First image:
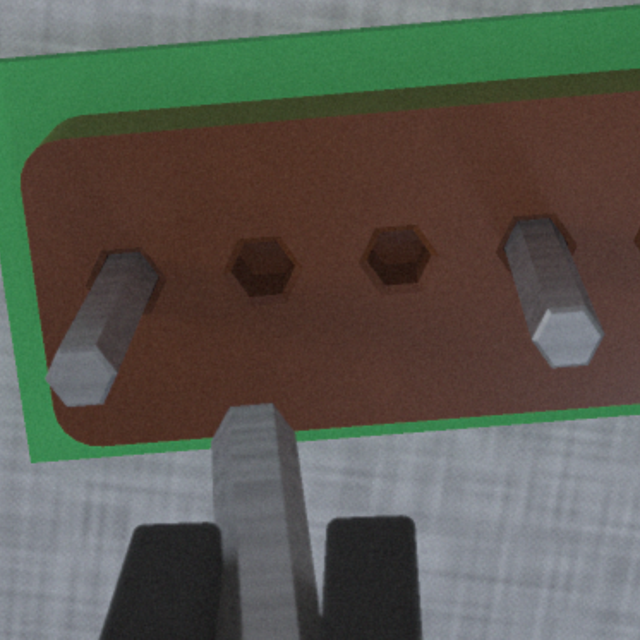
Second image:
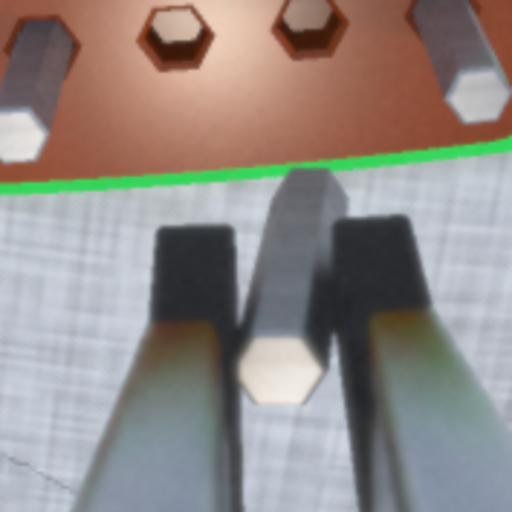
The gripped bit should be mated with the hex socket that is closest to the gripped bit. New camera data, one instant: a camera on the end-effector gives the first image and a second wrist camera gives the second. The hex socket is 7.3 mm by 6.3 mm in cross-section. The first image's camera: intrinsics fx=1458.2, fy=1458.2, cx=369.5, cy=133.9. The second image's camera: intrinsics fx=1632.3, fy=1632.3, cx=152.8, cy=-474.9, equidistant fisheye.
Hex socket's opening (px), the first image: (262, 271)
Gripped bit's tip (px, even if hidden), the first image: (253, 435)
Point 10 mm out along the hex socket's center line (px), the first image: (255, 302)
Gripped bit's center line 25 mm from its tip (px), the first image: (269, 626)
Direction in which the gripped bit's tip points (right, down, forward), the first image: [-0.12, -0.31, 0.94]
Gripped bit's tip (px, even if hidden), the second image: (310, 197)
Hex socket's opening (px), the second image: (309, 26)
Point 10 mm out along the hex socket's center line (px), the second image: (315, 56)
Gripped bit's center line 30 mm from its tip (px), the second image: (284, 340)
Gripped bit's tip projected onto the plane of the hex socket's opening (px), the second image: (288, 36)
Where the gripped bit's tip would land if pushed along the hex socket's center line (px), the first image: (283, 261)
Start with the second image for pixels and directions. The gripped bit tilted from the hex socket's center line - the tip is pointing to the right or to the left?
Right
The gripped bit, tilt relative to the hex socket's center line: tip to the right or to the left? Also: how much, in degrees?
Right, 6°
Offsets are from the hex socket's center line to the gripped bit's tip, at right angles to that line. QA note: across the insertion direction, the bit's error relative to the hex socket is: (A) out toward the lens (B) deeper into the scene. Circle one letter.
B
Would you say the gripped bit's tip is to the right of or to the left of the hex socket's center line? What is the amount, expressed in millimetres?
Left, 2.5 mm
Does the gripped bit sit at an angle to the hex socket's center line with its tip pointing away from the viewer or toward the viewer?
Away
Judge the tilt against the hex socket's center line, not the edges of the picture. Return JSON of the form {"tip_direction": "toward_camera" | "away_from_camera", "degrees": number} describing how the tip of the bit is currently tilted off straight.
{"tip_direction": "away_from_camera", "degrees": 5}
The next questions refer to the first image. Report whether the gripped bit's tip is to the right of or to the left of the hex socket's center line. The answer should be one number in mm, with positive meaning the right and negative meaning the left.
2.1
